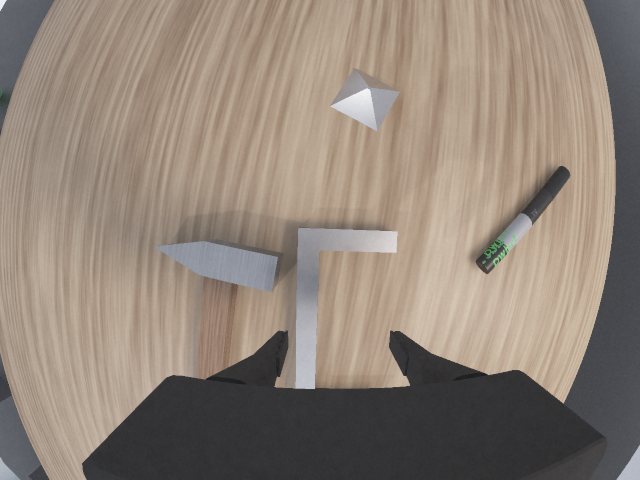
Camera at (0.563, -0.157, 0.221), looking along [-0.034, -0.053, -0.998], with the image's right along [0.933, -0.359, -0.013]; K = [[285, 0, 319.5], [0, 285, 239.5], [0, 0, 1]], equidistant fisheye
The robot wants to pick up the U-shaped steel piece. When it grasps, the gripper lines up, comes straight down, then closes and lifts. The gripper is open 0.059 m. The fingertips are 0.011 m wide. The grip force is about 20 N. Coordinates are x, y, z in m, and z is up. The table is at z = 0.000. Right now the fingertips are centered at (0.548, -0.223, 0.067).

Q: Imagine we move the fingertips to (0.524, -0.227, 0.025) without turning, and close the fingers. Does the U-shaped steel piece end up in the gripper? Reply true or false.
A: false

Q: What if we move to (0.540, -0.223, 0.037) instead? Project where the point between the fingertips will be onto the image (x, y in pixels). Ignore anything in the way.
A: (327, 326)

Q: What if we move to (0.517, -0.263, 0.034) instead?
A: (315, 380)

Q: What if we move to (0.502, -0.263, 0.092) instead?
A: (290, 437)

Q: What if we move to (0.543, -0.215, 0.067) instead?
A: (326, 331)
